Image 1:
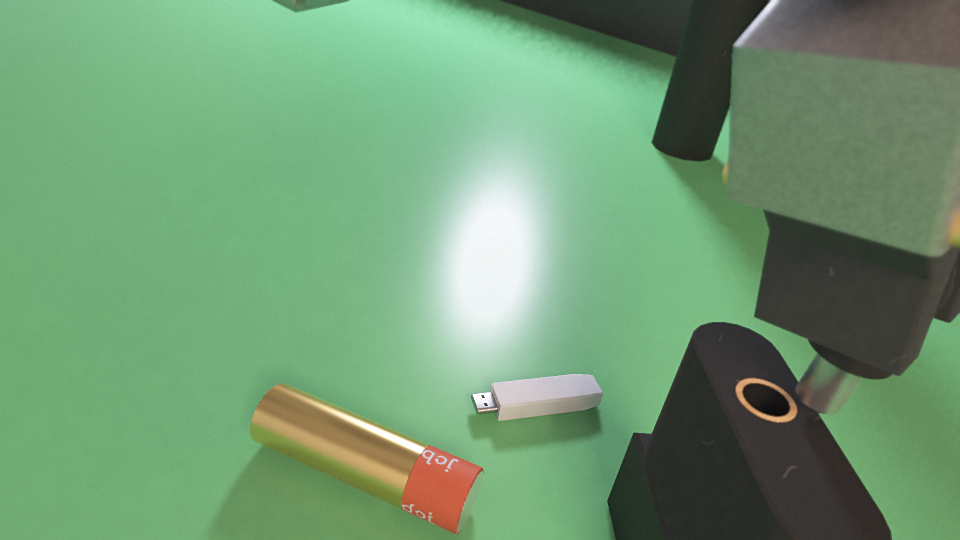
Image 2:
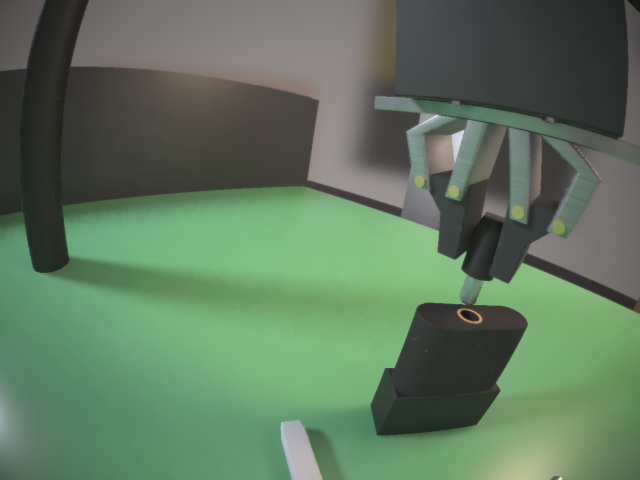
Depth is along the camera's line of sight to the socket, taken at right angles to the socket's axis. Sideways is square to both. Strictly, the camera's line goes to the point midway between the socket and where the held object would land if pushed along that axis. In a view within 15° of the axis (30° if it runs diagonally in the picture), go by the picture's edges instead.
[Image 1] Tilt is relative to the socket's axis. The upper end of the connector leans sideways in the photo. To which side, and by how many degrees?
Right, 2°
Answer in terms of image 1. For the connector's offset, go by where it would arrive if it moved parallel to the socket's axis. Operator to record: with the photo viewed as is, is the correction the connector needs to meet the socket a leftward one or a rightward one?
Leftward
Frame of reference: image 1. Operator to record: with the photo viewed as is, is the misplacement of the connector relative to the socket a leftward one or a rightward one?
Rightward
